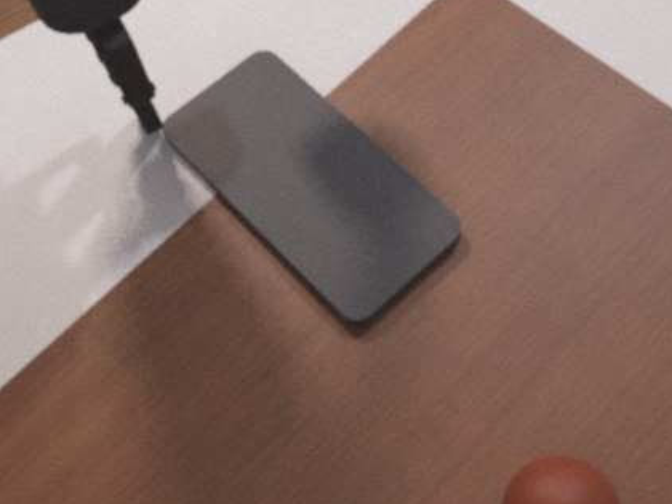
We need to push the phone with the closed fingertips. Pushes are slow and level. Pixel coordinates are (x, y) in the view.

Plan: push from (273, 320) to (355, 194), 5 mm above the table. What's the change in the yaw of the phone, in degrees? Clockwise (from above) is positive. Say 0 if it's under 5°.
-26
